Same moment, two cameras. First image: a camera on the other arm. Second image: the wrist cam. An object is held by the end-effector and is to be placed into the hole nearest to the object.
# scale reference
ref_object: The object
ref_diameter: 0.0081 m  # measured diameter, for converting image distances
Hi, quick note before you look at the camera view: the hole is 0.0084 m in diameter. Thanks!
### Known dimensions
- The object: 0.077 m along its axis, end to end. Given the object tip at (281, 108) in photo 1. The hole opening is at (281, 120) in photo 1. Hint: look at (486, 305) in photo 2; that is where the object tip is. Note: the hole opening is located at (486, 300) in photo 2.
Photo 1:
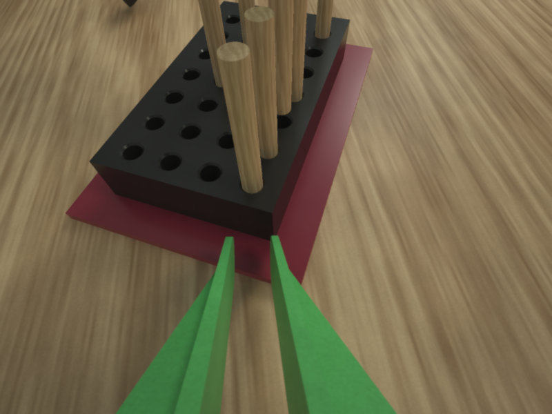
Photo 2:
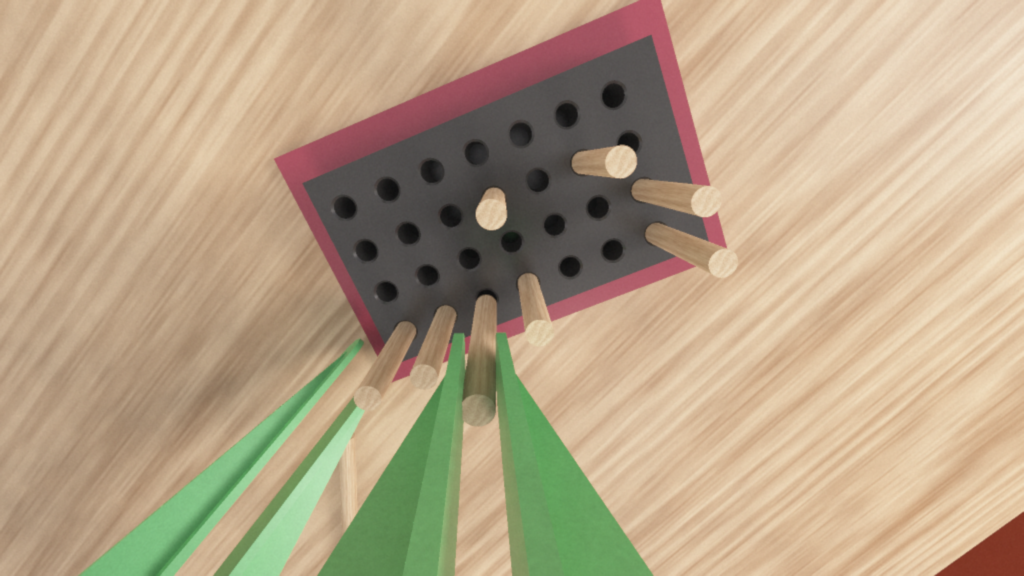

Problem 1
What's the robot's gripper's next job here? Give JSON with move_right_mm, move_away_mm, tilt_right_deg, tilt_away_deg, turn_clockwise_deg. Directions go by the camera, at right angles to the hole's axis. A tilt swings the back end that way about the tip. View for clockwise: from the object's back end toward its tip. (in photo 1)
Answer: {"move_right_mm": 0.0, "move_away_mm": 0.0, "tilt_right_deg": 0, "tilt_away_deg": 0, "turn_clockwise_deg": 0}
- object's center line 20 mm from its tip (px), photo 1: (281, 65)
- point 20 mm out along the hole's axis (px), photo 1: (281, 81)
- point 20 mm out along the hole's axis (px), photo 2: (485, 316)
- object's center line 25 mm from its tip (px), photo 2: (484, 327)
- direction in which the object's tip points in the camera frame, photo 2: [-0.03, -0.27, 0.96]
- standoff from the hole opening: 6.8 mm
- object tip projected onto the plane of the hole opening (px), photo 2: (486, 300)
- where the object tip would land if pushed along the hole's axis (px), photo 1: (281, 120)
